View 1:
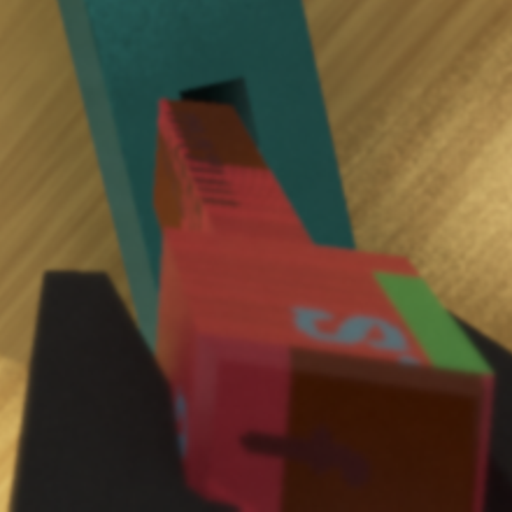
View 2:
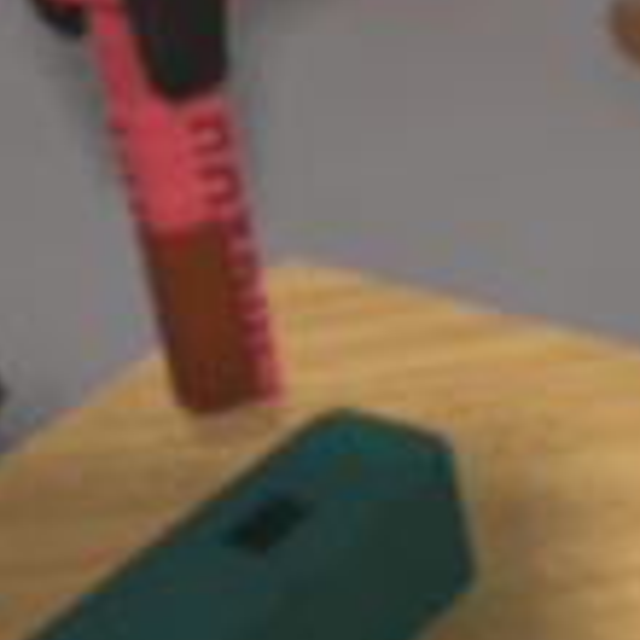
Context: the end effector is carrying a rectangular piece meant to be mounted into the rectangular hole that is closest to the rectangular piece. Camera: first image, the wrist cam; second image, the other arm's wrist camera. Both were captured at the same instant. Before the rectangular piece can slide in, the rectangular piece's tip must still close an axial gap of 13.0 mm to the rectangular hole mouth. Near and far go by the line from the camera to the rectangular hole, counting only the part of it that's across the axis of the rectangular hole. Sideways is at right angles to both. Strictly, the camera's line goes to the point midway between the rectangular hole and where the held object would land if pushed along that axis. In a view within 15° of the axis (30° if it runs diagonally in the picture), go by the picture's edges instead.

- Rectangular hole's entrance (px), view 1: (222, 129)
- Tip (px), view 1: (192, 154)
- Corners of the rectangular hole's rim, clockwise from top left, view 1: (178, 91), (244, 76), (265, 168), (200, 182)
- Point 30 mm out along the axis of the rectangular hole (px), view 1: (335, 274)
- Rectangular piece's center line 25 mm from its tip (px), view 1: (228, 239)
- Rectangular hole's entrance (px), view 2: (268, 523)
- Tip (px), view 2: (230, 400)
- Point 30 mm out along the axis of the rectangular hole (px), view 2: (210, 304)
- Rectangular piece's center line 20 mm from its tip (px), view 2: (194, 234)
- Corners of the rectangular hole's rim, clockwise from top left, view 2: (216, 541), (275, 493), (320, 507), (262, 555)
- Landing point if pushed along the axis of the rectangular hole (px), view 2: (254, 490)
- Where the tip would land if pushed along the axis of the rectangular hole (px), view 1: (154, 101)

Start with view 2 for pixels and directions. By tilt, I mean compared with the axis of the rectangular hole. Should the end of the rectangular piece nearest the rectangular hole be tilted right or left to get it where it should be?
right

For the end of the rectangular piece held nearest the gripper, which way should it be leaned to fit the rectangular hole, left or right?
left

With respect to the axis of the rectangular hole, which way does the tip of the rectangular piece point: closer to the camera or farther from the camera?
Closer

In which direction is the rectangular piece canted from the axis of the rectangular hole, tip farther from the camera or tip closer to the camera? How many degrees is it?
14° closer

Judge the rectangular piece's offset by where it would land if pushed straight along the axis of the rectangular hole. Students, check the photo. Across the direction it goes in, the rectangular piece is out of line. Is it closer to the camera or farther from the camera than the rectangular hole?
Farther

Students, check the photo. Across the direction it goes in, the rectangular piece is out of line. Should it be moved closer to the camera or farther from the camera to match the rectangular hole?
Closer

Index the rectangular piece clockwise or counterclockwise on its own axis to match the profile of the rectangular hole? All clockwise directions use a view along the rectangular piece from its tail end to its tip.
Counterclockwise
